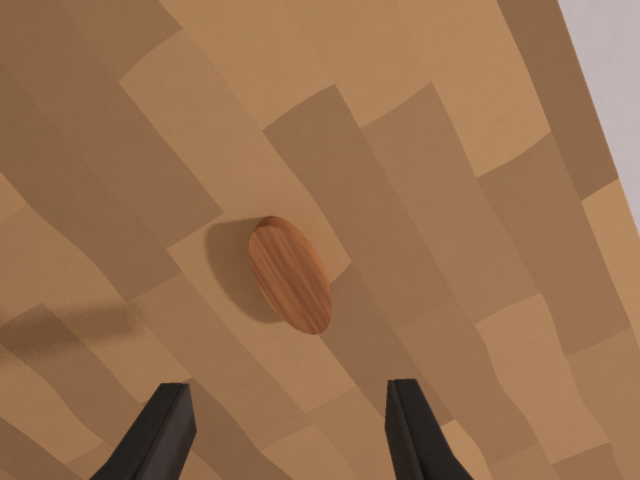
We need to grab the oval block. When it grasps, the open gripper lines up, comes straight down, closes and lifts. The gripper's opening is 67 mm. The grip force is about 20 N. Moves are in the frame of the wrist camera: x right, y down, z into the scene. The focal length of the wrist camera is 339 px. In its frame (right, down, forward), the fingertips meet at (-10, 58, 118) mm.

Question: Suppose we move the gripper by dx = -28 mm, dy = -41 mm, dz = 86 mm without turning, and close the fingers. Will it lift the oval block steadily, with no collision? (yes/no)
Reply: no
